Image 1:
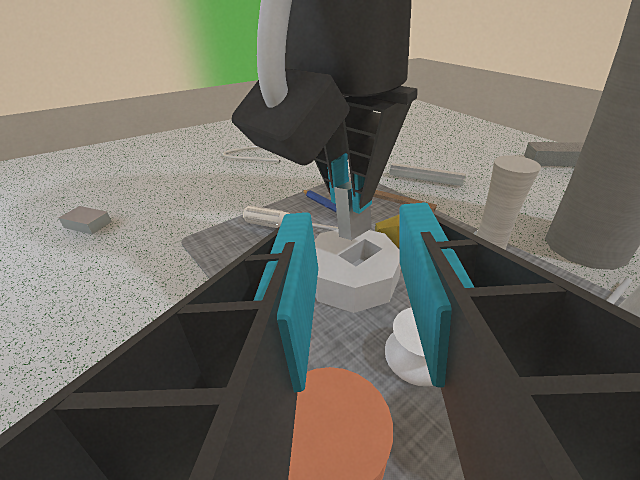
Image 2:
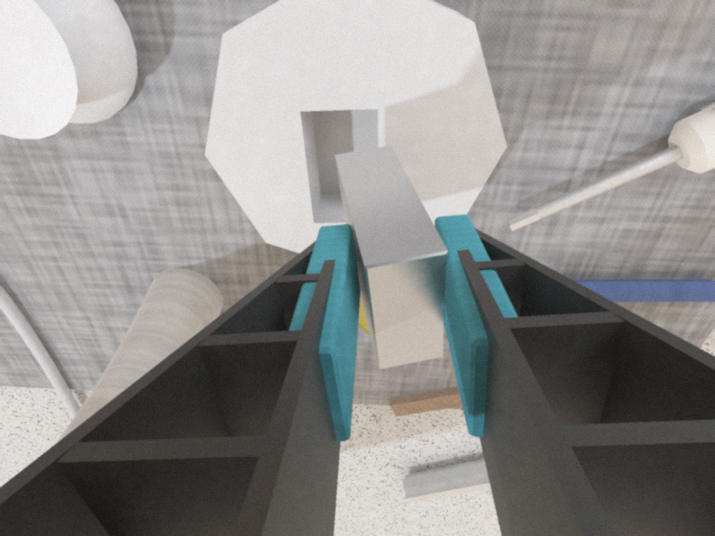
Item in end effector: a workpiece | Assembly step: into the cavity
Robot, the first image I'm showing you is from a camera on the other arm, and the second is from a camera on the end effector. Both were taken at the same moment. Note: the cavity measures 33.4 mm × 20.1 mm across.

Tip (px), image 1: [355, 232]
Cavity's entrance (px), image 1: [360, 252]
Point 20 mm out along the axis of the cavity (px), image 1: [361, 232]
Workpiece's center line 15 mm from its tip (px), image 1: [354, 215]
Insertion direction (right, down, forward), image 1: [0.02, 0.80, 0.60]
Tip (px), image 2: [368, 198]
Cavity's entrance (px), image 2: [342, 171]
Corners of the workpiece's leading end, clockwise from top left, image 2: [334, 154], [390, 144], [396, 236], [348, 245]
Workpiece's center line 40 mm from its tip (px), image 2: [406, 310]
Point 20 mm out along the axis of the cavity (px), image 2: [337, 204]
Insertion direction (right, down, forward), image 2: [0.04, -0.59, 0.81]
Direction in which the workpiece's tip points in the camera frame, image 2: [-0.15, -0.63, 0.76]
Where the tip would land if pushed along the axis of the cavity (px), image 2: [369, 173]
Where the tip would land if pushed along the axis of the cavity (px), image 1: [354, 247]

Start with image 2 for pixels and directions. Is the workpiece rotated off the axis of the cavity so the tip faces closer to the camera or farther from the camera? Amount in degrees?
Closer, 1.9 deg

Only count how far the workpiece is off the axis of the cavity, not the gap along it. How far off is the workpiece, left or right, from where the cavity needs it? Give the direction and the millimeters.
7 mm right

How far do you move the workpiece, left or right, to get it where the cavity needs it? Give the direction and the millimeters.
7 mm left

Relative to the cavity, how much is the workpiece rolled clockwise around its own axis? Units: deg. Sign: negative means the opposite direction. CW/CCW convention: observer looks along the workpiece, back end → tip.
-4.1

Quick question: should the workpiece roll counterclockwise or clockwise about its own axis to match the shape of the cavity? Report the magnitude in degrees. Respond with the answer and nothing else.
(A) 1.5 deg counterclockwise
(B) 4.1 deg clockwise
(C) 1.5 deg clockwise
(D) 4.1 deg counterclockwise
B

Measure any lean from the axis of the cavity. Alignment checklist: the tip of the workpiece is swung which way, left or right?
left

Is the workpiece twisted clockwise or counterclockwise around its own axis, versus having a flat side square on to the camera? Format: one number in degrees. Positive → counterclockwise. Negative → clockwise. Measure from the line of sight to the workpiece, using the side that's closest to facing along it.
-11.2

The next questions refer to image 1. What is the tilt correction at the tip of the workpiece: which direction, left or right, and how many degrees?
Left, 6.0°

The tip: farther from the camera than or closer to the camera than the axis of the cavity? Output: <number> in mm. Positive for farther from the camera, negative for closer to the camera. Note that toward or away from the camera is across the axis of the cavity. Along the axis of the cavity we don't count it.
+6

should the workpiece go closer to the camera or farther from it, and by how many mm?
closer to the camera, 6 mm

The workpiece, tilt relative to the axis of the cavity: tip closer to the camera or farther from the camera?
Closer
